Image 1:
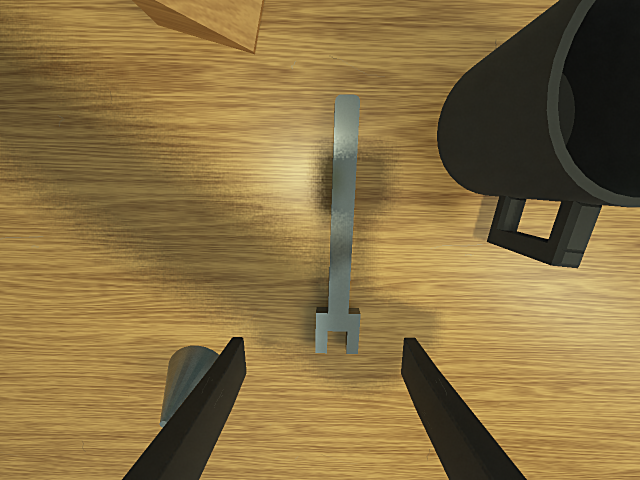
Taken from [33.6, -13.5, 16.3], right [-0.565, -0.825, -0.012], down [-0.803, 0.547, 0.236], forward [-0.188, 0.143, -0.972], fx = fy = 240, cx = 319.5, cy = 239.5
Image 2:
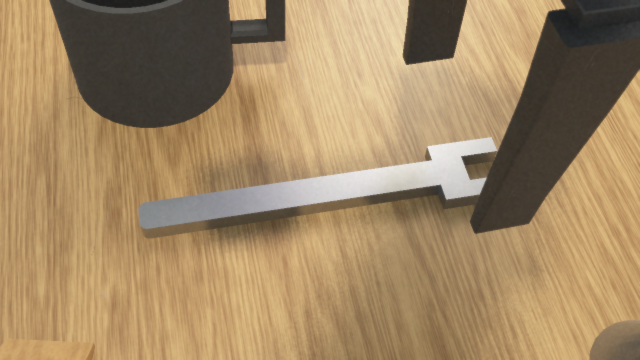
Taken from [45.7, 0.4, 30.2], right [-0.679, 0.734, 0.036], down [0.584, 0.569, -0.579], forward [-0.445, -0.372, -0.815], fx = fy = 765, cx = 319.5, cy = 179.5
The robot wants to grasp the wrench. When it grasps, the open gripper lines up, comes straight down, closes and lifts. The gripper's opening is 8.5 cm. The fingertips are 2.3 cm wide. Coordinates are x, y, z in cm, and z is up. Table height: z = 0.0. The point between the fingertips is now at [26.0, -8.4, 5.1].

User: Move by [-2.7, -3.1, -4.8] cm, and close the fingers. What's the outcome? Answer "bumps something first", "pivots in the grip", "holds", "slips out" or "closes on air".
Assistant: bumps something first

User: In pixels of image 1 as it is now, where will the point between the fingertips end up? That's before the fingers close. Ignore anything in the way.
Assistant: [378, 315]
